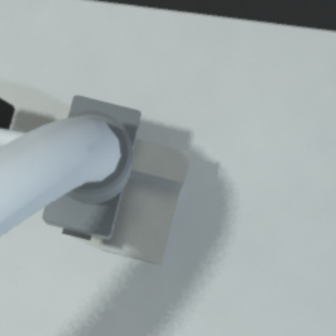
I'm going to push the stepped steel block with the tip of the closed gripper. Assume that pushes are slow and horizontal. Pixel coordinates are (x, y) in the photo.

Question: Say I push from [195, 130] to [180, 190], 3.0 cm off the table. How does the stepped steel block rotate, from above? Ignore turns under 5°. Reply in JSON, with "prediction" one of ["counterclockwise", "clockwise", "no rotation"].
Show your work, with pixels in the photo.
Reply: In the photo, it goes mostly down.
The center of mass is at [148, 187].
The push's line passes right of the center of mass.
Pushing down, right of the center of mass, turns it clockwise.
Answer: {"prediction": "clockwise"}
